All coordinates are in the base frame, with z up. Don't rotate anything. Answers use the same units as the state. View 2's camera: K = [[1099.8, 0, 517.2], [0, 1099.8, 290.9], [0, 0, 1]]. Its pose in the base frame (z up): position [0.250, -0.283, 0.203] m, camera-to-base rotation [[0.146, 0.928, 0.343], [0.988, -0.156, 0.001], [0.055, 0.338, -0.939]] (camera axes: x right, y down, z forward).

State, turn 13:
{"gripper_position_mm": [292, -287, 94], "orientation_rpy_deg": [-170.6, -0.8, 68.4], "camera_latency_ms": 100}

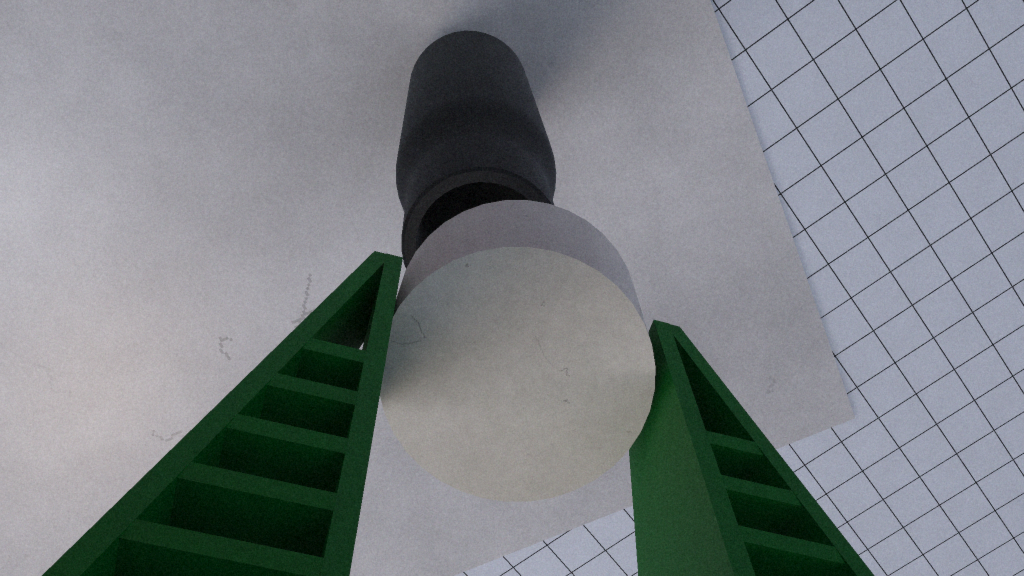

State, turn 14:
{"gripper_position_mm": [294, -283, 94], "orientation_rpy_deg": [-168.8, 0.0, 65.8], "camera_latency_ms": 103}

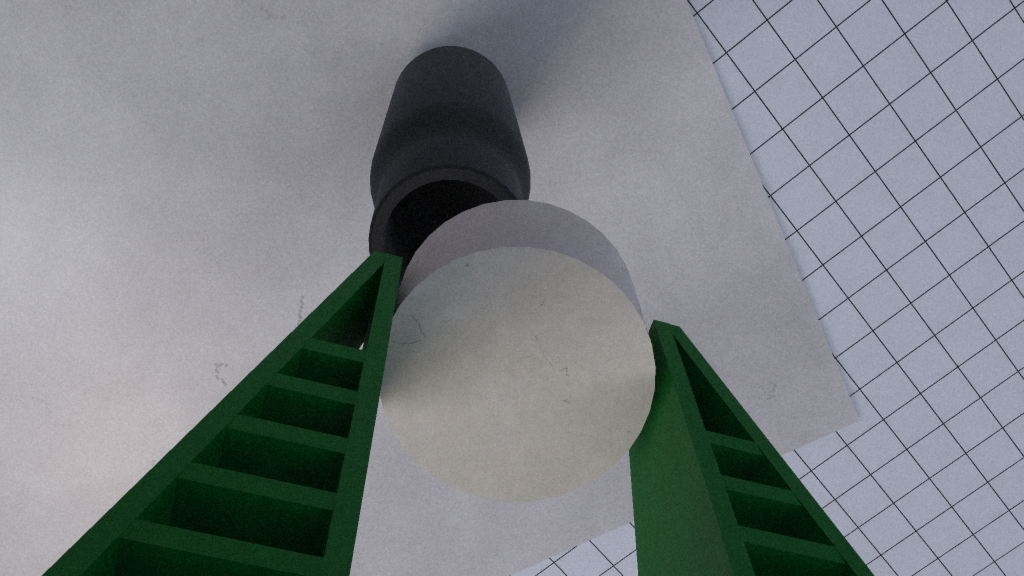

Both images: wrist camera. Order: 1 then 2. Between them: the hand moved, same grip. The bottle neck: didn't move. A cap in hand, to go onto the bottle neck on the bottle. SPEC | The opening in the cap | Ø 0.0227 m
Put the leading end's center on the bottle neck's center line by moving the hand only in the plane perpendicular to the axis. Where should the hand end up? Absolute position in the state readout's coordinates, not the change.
[291, -290, 94]

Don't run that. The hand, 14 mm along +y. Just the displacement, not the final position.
[0, 14, 0]

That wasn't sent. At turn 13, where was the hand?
[292, -287, 94]
